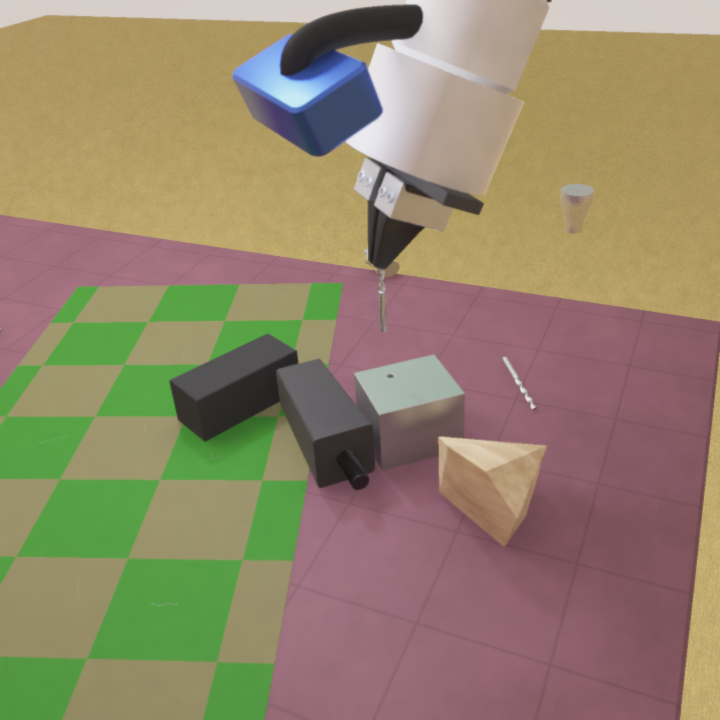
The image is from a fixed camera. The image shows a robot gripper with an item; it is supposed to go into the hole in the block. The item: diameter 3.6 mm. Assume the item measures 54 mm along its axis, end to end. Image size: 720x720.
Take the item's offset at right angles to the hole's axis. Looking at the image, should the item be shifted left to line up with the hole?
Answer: No
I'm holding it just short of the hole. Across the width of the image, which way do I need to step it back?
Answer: To the right.
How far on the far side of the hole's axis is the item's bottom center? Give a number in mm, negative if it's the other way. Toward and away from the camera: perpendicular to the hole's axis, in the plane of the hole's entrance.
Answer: 1.3
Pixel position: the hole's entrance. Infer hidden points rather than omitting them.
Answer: [390, 375]
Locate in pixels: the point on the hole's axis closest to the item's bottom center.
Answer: [388, 332]
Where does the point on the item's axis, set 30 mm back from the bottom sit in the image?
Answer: [381, 280]
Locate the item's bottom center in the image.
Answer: [383, 331]
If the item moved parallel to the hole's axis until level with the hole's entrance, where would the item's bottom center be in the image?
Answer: [385, 374]
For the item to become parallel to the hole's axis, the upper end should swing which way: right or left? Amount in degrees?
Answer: 0°
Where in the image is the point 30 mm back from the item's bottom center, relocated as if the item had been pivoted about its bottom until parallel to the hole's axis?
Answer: [381, 280]
